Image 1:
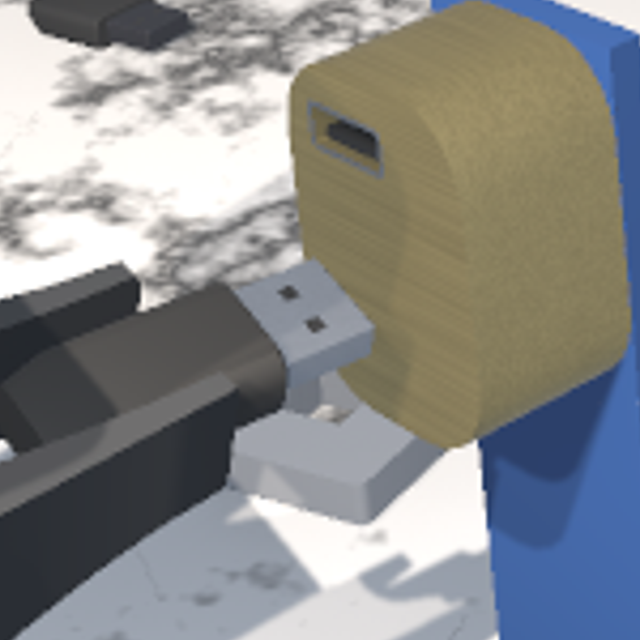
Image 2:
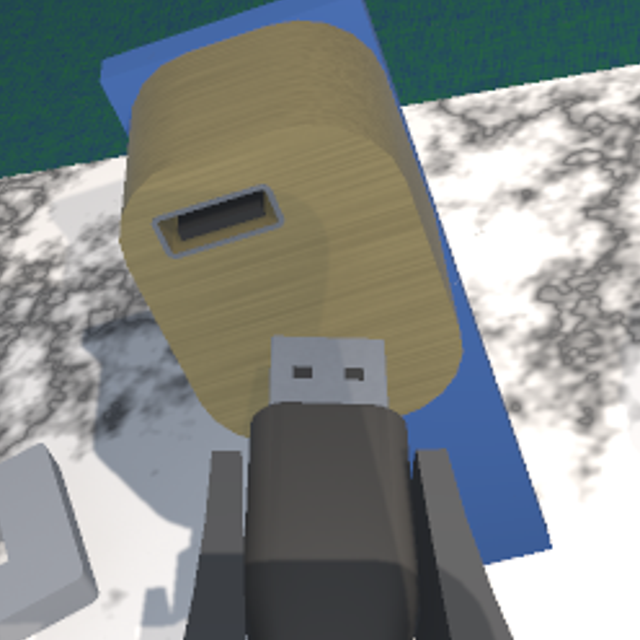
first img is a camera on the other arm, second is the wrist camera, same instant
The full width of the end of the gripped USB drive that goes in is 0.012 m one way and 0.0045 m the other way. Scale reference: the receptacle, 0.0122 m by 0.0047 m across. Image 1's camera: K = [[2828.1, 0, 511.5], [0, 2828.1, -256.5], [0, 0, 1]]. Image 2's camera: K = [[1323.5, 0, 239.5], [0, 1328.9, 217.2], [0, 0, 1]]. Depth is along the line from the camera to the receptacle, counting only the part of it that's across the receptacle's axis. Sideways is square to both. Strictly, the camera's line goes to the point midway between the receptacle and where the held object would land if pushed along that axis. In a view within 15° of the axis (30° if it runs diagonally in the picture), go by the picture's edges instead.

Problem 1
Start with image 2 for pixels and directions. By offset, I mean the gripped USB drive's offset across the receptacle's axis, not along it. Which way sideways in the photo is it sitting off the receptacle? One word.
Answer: right

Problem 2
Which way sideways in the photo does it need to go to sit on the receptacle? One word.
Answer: left

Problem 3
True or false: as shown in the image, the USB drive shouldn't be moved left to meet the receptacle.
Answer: False

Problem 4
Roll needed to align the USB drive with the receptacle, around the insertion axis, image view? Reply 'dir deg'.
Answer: ccw 20

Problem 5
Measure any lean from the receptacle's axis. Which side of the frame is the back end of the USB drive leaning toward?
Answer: Left

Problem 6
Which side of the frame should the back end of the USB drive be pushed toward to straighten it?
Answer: Right

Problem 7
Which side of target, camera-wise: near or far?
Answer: Far.

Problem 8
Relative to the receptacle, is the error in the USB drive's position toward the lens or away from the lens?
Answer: Away from the lens
